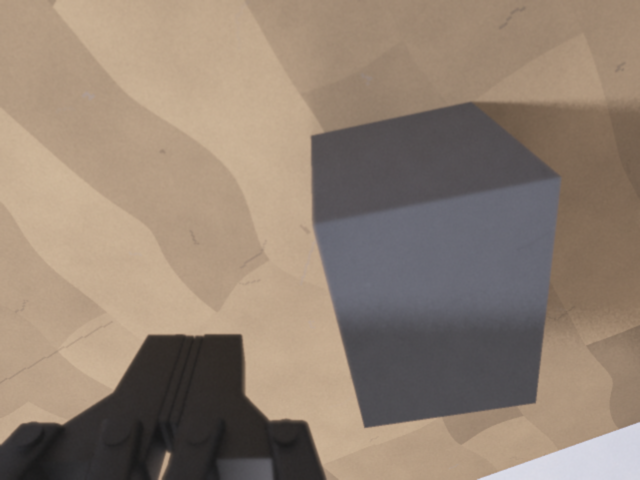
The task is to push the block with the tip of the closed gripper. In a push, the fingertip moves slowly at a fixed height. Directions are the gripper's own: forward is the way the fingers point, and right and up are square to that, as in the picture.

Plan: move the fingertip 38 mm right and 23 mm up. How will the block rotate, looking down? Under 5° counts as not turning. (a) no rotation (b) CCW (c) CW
c
